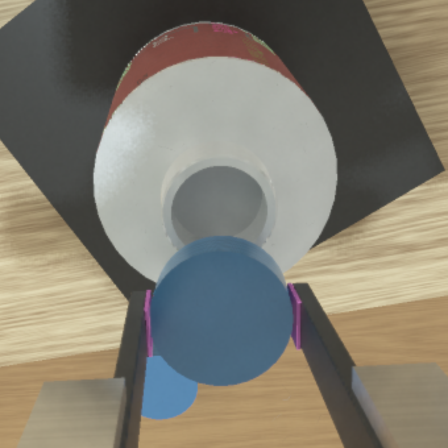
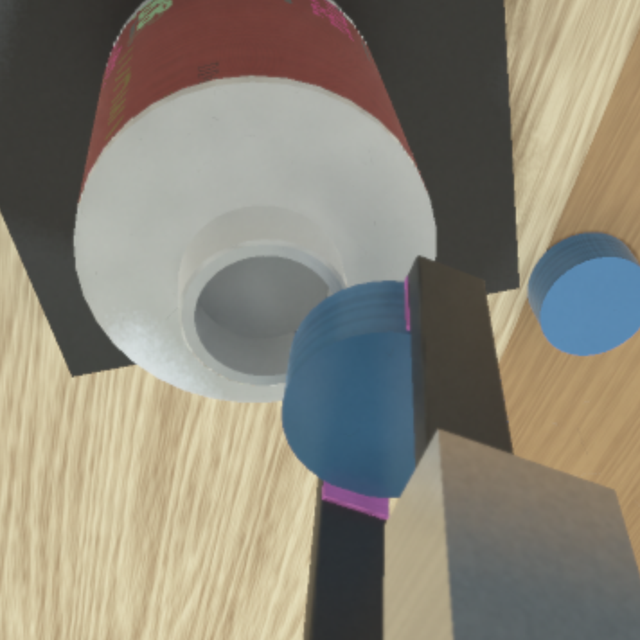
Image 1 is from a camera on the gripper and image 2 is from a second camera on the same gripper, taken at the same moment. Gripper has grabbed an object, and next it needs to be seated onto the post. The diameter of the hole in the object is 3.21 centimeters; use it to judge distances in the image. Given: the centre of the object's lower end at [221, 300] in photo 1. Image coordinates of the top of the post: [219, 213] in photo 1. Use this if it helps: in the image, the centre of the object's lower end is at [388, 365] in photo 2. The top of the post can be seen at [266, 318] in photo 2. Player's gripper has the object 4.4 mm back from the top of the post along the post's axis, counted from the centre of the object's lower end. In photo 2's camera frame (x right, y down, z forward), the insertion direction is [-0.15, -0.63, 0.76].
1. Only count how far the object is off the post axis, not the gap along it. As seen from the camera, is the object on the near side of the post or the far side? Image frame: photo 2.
far
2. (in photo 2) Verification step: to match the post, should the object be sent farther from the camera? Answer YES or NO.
NO
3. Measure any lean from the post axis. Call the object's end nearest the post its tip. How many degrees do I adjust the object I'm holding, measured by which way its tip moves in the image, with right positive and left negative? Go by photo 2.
-9°
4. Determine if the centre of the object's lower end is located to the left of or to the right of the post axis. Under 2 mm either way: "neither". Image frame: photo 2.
right
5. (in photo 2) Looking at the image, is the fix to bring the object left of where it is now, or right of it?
The fix is to bring it left.
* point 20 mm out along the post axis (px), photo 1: [224, 243]
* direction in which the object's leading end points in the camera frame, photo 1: [0.07, -0.39, 0.92]
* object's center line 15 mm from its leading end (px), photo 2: [387, 418]
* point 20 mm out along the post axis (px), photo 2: [273, 386]
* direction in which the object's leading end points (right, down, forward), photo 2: [0.02, -0.64, 0.77]
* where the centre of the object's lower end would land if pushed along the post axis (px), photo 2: [385, 351]
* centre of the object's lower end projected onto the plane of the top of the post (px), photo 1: [220, 293]
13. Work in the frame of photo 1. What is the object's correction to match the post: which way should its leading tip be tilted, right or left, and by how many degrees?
Left, 3 degrees
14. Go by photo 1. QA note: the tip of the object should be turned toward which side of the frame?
Left
